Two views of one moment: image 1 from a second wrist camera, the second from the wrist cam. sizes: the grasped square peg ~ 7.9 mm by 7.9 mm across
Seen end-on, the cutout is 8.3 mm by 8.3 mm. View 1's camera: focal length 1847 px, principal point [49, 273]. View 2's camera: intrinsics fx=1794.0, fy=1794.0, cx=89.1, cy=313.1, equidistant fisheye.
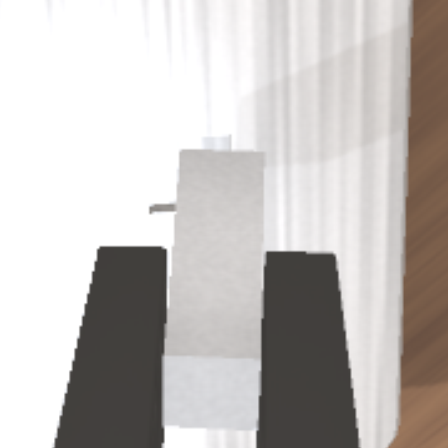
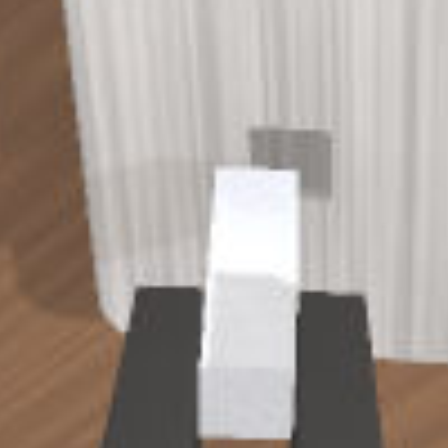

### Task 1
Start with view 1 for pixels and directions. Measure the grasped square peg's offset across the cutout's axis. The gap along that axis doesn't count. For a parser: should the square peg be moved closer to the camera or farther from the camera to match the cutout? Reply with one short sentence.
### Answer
It should be moved farther from the camera.
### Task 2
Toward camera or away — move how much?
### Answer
1.3 mm away from the camera.
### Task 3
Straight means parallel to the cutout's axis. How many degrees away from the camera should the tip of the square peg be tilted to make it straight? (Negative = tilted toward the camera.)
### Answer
1.7°
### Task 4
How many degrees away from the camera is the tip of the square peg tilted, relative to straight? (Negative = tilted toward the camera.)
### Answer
-1.7°
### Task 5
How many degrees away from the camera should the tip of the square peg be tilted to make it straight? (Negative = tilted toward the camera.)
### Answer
1.7°
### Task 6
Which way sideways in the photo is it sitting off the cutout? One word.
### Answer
right
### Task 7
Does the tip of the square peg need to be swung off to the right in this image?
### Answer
No.
